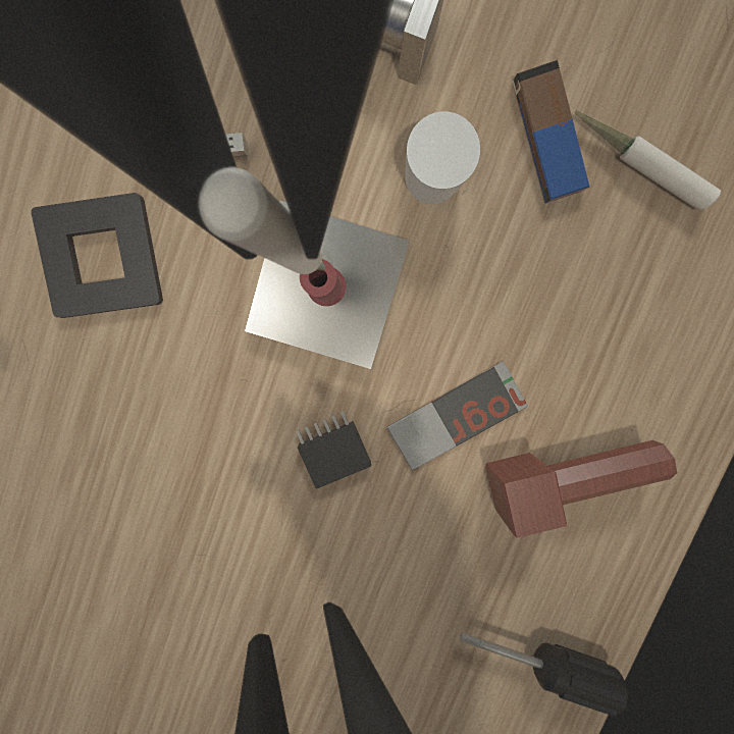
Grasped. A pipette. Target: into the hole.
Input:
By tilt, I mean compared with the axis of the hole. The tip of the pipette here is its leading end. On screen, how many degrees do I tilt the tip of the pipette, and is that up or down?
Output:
2°, down
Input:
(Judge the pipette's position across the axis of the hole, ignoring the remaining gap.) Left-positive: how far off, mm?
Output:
-4.6 mm
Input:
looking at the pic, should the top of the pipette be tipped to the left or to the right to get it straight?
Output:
right
